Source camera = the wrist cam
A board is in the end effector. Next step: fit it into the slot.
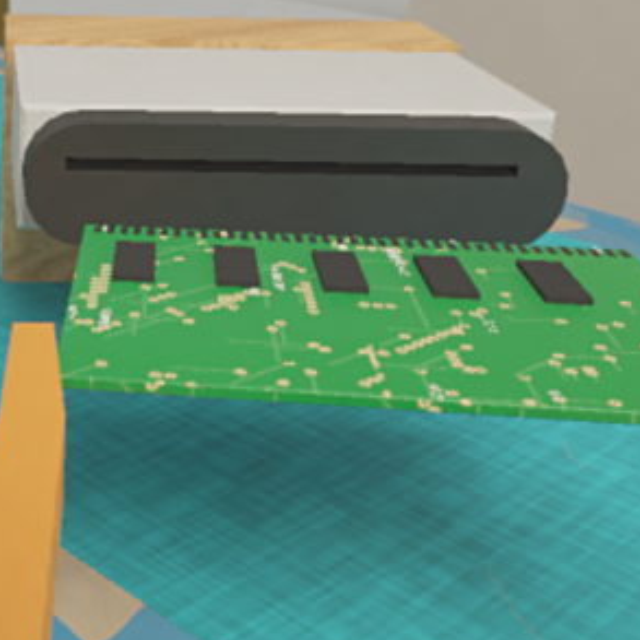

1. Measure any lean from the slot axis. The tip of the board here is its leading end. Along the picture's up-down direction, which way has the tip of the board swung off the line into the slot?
Downward
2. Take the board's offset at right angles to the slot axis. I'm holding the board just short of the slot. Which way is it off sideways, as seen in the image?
Right.
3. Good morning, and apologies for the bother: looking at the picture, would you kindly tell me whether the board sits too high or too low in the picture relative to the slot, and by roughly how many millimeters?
Too low, by 1 mm
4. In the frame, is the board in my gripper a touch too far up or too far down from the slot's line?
down
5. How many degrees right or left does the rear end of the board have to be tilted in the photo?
8.2° right.
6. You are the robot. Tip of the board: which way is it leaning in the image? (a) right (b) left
a
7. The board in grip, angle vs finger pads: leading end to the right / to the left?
right
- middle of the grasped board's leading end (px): (348, 241)
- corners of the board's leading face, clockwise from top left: (97, 225), (614, 248), (613, 259), (97, 234)
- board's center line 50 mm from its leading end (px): (407, 380)
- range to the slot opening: 22.6 cm
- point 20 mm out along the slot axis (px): (321, 204)
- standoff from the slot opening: 34 mm
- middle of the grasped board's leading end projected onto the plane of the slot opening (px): (295, 174)
